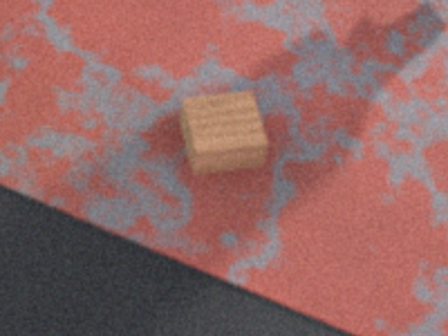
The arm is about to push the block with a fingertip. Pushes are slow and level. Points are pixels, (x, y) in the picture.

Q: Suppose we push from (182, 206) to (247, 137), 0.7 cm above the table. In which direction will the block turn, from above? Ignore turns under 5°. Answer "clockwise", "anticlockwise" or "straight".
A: anticlockwise
